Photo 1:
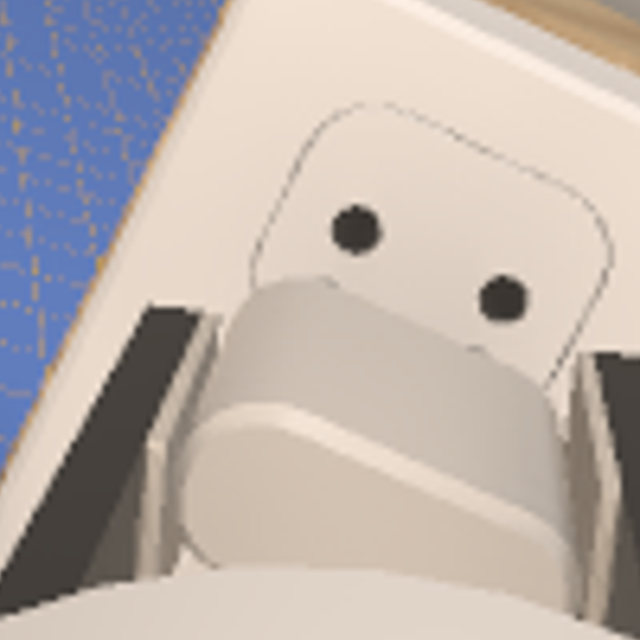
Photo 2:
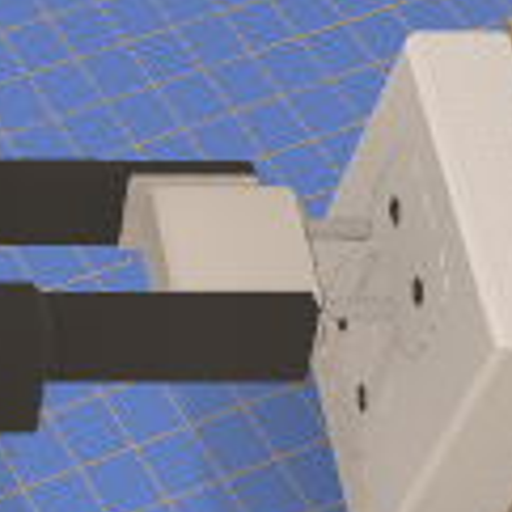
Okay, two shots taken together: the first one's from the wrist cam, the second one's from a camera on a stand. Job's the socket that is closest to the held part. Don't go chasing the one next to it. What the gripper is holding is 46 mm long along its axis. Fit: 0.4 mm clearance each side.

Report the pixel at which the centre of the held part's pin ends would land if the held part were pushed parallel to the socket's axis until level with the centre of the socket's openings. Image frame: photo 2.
(395, 269)
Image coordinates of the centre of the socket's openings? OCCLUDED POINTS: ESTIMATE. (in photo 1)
(430, 265)
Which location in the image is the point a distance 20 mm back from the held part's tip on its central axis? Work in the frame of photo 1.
(390, 409)
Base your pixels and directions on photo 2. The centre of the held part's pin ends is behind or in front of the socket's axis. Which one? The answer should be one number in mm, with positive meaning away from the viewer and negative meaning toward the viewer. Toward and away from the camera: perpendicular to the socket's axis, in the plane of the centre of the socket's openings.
+6
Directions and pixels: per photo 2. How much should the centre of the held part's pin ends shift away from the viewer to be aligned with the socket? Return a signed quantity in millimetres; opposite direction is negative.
-6
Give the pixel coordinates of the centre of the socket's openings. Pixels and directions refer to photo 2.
(406, 250)
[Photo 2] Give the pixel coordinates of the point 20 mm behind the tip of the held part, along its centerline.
(282, 268)
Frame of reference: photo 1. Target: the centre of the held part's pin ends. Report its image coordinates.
(398, 327)
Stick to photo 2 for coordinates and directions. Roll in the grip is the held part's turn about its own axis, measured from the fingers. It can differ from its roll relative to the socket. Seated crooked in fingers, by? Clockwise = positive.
+20°
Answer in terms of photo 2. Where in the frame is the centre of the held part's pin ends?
(380, 268)
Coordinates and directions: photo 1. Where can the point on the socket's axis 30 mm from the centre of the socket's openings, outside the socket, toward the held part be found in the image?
(423, 381)
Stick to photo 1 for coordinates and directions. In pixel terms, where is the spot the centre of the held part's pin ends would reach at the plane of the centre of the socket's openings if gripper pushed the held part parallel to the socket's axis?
(399, 317)
